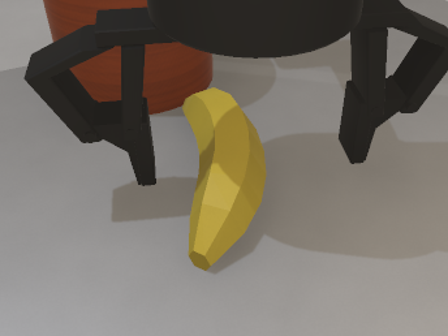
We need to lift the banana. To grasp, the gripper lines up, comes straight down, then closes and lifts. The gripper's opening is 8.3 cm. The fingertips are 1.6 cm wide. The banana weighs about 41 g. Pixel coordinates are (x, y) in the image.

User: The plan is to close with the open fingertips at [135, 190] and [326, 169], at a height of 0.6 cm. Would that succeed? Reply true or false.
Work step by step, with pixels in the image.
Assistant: Way in: clear.
The fingers overlap it by 1.8 cm from their tips.
Width at the pads: 3.1 cm
Once gripped, the pads press on it head-on.
Weight: about 41 g
Center of mass: [223, 154], 1.3 cm horizontally from the middle of where it's gripped
The pads can hold that.
Answer: true
